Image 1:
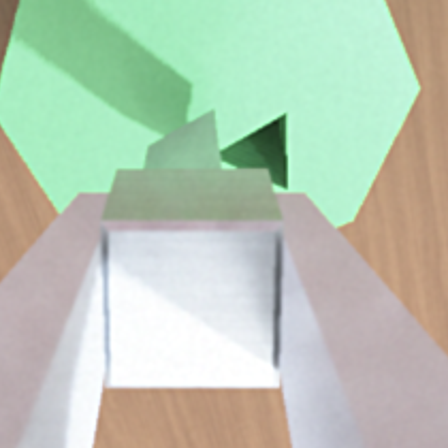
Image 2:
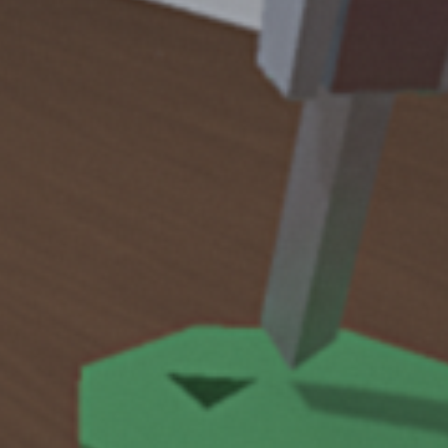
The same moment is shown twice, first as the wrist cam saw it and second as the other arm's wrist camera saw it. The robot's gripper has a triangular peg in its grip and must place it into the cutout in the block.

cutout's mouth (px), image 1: (261, 153)
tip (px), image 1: (191, 145)
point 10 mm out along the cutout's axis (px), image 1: (263, 176)
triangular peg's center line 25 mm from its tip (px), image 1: (191, 176)
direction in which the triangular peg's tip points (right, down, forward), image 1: [0.00, -0.28, 0.96]
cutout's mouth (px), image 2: (209, 387)
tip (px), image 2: (296, 345)
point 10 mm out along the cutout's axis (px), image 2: (212, 341)
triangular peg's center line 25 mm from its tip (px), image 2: (319, 240)
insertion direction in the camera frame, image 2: [-0.07, 0.93, 0.37]
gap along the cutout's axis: 10 mm
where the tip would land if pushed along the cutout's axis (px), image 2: (292, 393)
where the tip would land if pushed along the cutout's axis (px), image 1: (192, 122)
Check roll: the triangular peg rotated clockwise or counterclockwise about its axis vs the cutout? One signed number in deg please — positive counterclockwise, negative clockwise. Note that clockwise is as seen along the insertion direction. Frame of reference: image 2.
-4
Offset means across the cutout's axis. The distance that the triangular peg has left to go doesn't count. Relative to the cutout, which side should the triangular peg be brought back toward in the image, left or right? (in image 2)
Left
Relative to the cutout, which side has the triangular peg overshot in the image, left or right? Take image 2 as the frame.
Right
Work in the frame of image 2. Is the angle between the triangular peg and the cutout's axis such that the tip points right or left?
left
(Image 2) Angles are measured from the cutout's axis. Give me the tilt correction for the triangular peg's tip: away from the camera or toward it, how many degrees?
Toward the camera, 14°
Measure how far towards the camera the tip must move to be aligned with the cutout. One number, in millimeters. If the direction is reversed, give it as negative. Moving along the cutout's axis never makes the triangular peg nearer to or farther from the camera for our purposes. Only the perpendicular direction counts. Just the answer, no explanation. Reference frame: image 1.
-8
